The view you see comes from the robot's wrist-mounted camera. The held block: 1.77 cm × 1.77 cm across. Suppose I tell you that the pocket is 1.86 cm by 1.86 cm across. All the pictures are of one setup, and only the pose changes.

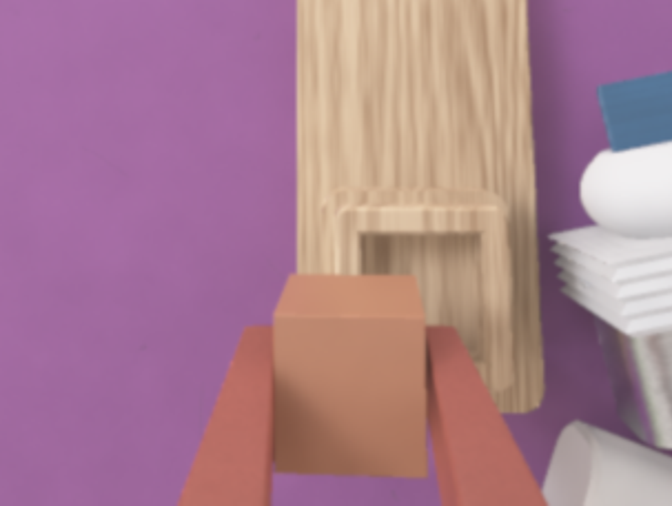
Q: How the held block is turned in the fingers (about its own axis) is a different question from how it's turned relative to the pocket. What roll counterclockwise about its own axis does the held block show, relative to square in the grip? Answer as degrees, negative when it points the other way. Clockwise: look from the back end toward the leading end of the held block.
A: 0
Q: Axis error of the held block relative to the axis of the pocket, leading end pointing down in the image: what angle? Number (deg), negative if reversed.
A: -3
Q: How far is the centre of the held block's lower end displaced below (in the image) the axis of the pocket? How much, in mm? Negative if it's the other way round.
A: 3.8
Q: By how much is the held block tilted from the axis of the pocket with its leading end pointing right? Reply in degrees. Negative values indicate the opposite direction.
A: 3
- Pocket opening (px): (423, 298)
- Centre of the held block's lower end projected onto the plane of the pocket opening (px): (350, 324)

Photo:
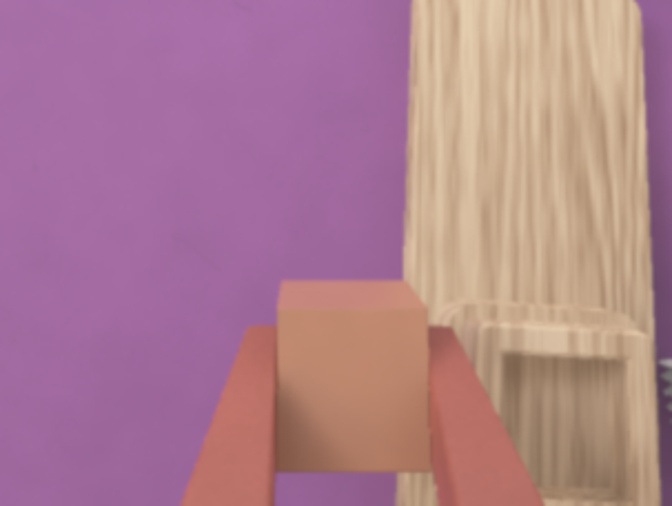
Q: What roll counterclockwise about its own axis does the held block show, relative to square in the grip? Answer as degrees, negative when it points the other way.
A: 0
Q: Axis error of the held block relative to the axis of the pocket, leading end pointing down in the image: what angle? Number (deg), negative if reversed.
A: -4
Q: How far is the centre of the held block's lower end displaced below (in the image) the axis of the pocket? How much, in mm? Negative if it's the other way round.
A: -11.5
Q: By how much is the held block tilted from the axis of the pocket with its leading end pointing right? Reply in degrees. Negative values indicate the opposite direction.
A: 5
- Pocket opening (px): (567, 428)
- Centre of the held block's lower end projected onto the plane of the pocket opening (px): (341, 344)

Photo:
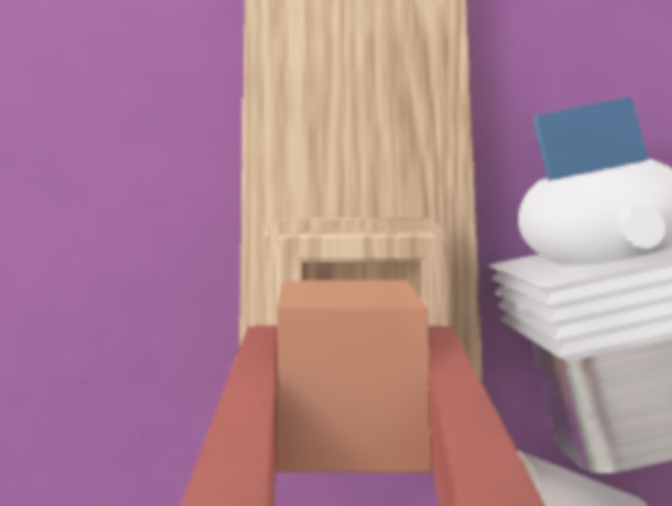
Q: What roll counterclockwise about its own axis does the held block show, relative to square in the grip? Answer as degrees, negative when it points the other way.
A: 0
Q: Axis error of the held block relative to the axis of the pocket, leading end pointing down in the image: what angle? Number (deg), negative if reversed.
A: -2
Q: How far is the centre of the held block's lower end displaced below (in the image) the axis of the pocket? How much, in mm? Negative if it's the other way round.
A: 1.0
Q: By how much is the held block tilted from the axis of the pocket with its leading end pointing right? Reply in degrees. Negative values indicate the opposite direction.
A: 1
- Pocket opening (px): (362, 325)
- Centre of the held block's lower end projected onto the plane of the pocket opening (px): (338, 332)

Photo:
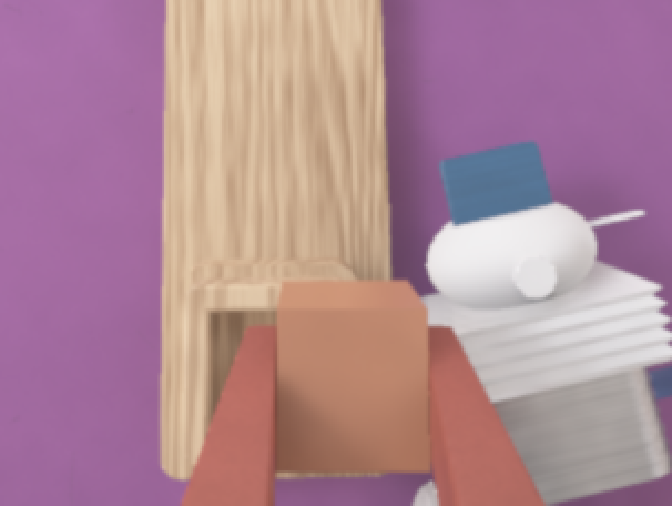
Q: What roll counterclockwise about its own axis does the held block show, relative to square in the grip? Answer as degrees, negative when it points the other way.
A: 0
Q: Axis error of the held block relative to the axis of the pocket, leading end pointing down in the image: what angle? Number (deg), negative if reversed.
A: 0
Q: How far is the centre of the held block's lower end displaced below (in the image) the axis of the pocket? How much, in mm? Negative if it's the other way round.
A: -7.9
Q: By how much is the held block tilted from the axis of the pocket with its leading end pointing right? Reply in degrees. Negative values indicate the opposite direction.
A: 0
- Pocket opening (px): (267, 372)
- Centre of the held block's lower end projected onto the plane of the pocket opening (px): (339, 320)

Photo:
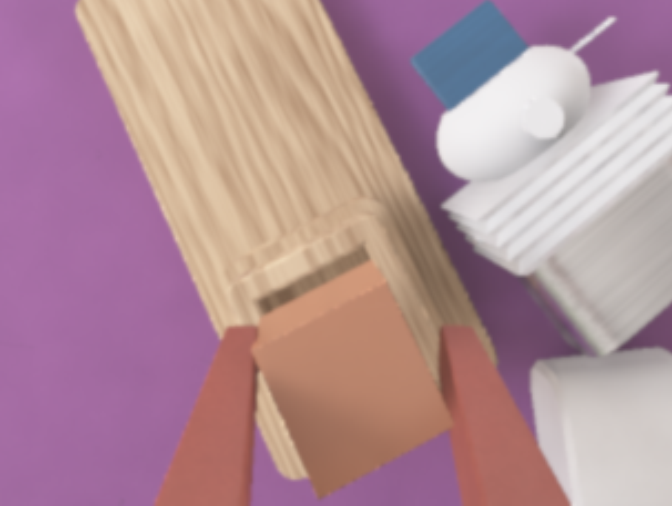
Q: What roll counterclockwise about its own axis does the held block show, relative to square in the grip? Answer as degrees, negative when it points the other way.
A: 26
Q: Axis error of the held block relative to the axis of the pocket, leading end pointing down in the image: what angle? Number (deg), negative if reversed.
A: 0
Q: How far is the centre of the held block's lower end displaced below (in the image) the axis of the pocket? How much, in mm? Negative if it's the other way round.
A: 0.1
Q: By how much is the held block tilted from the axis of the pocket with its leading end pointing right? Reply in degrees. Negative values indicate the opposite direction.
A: 0
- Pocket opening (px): (338, 331)
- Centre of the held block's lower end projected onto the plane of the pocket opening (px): (340, 331)

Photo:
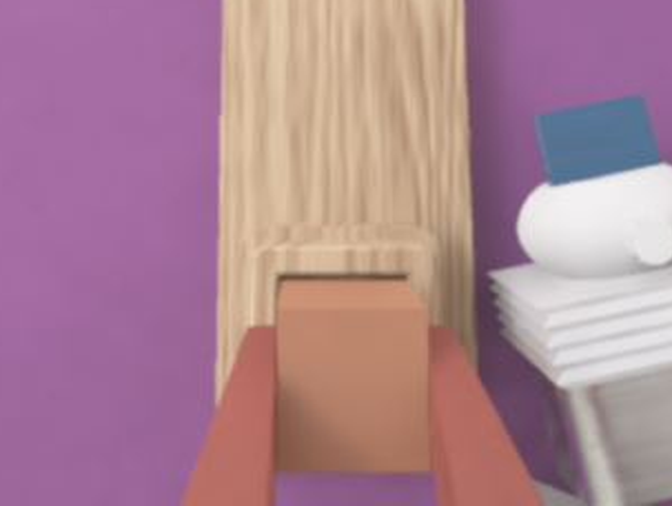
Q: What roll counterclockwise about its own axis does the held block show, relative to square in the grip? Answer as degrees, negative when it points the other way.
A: 0
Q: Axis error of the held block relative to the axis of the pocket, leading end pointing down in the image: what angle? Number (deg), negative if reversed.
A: 0
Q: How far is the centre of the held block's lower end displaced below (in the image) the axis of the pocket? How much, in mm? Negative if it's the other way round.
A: 0.0
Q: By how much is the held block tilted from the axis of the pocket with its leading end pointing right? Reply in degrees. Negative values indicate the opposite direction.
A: 0
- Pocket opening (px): (344, 345)
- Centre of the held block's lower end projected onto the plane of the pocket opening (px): (344, 345)

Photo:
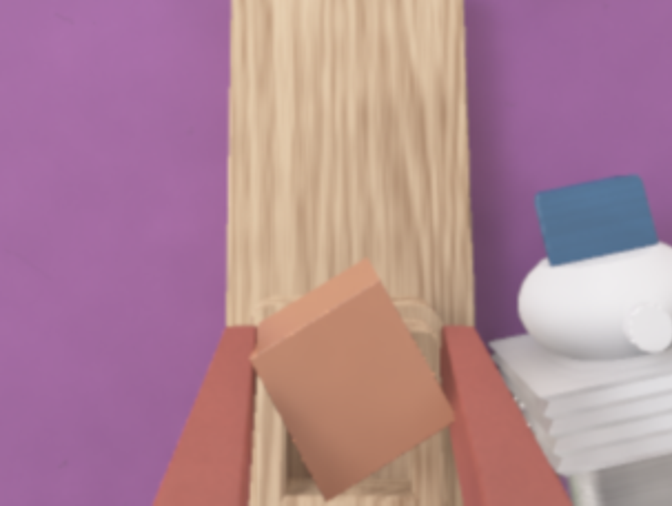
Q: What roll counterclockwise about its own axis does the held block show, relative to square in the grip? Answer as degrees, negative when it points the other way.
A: 30
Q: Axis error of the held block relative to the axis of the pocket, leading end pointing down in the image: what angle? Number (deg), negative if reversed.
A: 0
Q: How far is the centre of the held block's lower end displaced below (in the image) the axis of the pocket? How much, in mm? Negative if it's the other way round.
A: -12.3
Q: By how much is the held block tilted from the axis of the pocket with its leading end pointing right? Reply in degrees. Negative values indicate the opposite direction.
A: 0
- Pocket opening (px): (349, 426)
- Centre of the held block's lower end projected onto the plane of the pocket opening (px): (342, 336)

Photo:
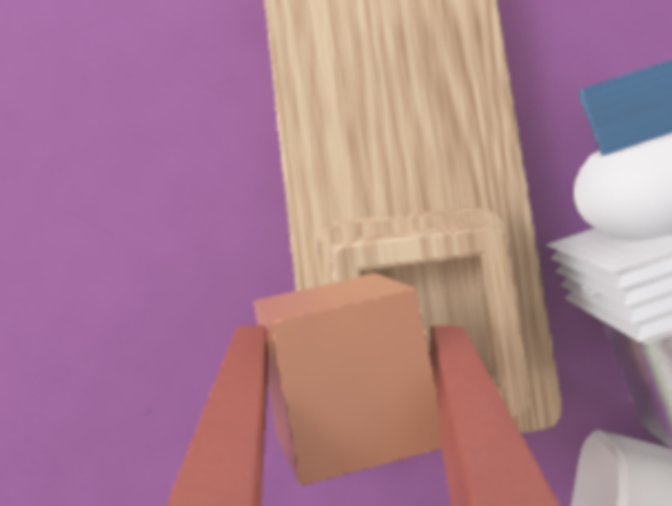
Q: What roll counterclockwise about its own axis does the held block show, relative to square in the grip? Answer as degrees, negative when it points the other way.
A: 11
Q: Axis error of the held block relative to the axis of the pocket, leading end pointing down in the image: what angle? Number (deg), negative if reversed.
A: 3
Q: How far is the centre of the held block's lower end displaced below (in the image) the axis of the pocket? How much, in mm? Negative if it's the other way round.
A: 1.6
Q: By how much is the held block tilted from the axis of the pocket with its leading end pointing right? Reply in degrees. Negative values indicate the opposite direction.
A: -9
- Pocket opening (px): (430, 328)
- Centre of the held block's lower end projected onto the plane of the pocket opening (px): (325, 339)
